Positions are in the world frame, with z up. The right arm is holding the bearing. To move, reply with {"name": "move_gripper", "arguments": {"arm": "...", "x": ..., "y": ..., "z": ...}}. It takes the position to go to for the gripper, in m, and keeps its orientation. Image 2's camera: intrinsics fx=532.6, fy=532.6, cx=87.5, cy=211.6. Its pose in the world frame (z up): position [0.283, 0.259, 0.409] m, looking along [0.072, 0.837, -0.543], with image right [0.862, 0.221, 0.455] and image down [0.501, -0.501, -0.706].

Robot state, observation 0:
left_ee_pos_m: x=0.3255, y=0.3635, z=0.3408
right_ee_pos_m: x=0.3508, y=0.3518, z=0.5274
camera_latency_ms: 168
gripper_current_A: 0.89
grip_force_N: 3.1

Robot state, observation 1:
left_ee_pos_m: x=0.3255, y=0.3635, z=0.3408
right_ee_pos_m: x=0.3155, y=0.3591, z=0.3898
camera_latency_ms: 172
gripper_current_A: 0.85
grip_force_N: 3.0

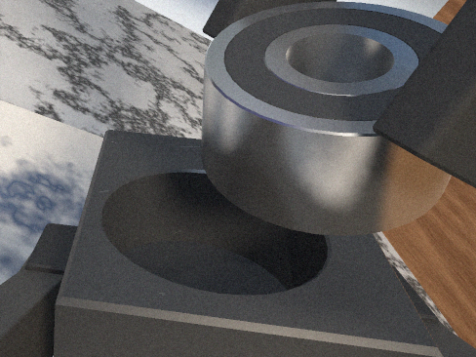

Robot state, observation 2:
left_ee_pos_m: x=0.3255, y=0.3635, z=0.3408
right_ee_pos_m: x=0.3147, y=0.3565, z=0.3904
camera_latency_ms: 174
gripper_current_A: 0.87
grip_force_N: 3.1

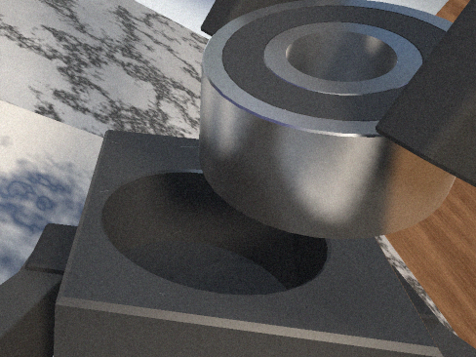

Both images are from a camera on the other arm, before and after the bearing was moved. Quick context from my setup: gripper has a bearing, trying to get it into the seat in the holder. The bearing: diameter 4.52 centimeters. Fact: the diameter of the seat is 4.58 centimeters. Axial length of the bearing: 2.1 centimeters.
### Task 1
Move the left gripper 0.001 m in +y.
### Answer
{"name": "move_gripper", "arguments": {"arm": "left", "x": 0.3255, "y": 0.3645, "z": 0.3408}}
